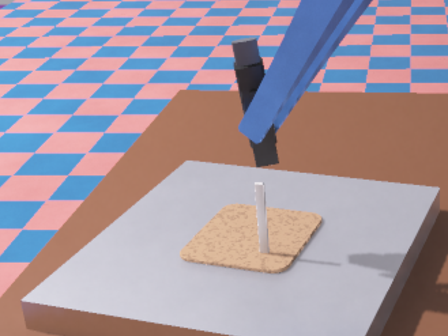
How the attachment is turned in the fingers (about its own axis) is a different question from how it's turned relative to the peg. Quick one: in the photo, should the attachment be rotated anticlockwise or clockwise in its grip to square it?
It should be rotated clockwise in its grip.
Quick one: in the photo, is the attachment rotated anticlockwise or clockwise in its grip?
It's rotated anticlockwise in its grip.
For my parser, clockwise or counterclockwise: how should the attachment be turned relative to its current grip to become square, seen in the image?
clockwise
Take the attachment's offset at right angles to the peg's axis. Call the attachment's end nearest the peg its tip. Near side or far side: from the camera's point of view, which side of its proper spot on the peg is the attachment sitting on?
Far side
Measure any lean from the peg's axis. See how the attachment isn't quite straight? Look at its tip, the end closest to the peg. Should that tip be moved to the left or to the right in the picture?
Left
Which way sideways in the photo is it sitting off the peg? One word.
right
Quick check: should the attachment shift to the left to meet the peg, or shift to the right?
It should shift to the left.
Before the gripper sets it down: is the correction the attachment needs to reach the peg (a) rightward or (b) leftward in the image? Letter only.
b
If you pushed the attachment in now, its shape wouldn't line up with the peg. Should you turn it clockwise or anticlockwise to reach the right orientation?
Turn it clockwise.
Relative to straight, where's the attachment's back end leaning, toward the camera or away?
It's leaning toward the camera.
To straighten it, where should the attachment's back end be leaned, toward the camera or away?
It should be leaned away from the camera.
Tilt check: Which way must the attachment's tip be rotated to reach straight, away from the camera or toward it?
The tip must be rotated 7° toward the camera.
